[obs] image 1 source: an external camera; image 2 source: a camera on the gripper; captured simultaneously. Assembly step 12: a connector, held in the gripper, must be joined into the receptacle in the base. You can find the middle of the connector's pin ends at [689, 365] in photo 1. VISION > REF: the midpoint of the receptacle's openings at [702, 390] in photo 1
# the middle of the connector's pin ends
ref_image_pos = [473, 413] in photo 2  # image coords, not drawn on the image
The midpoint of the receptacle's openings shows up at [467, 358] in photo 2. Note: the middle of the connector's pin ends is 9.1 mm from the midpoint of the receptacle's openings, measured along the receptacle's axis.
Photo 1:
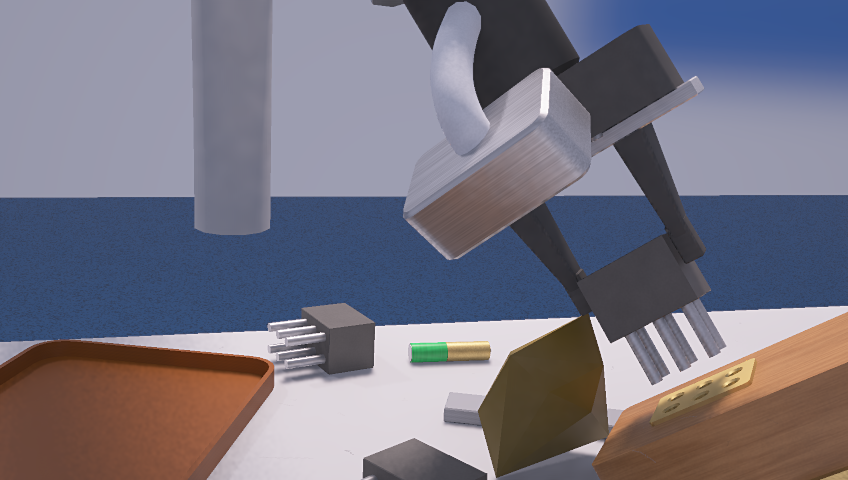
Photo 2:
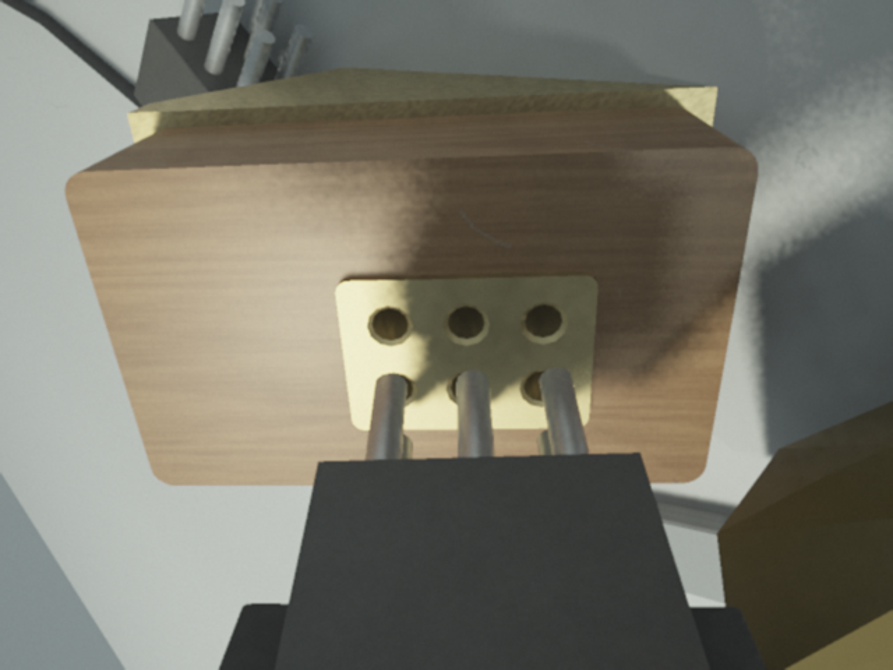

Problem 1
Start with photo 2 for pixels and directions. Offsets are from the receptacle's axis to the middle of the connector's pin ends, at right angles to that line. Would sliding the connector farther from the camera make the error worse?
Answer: Yes
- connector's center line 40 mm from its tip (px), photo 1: [635, 271]
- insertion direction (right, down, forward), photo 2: [0.05, -0.47, 0.88]
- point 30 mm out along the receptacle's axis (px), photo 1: [661, 319]
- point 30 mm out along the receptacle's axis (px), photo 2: [465, 484]
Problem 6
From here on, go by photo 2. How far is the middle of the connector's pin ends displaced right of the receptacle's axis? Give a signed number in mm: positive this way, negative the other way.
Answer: 1
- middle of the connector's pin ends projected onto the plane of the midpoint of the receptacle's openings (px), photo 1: [701, 387]
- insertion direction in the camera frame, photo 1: [0.50, 0.87, -0.04]
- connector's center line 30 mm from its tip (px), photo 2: [482, 591]
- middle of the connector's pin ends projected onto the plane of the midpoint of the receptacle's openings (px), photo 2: [473, 380]
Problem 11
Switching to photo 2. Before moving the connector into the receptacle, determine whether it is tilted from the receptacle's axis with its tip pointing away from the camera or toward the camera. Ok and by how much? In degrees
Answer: toward, 7°
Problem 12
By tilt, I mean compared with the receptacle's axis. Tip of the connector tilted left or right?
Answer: Left
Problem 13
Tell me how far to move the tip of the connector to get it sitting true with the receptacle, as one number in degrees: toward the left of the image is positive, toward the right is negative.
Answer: -2°
